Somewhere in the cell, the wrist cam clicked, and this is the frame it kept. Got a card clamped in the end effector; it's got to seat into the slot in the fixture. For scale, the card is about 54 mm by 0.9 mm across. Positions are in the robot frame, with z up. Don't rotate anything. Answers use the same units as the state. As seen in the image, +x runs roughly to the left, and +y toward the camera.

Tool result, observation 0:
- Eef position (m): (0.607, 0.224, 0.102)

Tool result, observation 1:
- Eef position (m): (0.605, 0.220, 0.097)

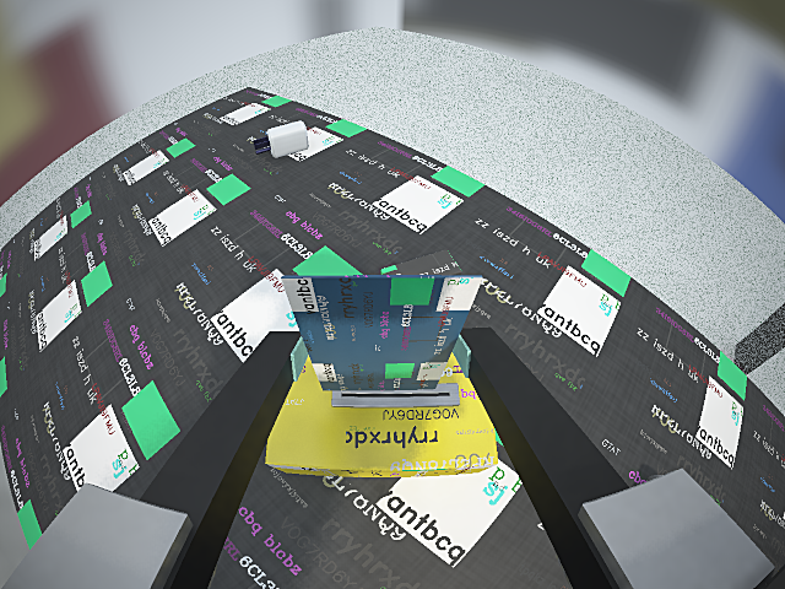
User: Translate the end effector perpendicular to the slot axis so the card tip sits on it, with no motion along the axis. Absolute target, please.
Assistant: (0.597, 0.219, 0.097)
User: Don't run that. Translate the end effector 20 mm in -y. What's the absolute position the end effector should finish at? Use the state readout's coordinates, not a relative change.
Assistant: (0.605, 0.200, 0.097)
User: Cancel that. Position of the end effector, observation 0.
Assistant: (0.607, 0.224, 0.102)
